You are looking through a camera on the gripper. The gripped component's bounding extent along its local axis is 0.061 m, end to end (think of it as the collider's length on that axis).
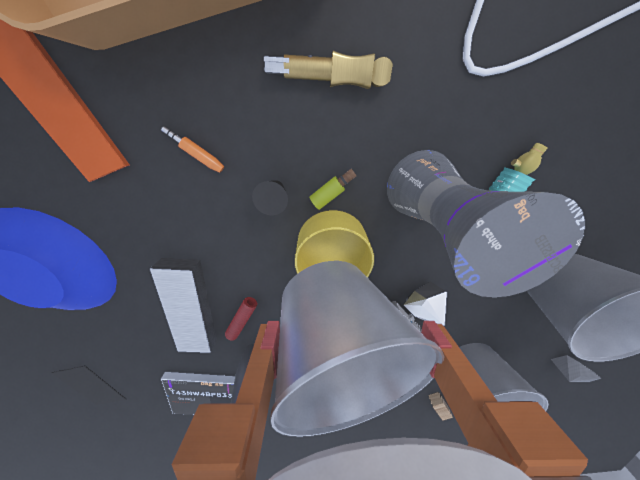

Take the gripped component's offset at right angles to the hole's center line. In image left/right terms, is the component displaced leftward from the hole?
Yes
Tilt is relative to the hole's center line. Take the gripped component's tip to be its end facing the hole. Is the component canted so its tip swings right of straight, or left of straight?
Left
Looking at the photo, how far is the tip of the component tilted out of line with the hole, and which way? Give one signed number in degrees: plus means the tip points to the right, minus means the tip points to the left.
-14°
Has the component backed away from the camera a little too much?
Yes
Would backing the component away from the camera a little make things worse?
Yes
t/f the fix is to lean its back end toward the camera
true
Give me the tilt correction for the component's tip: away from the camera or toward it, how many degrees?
Away from the camera, 9°
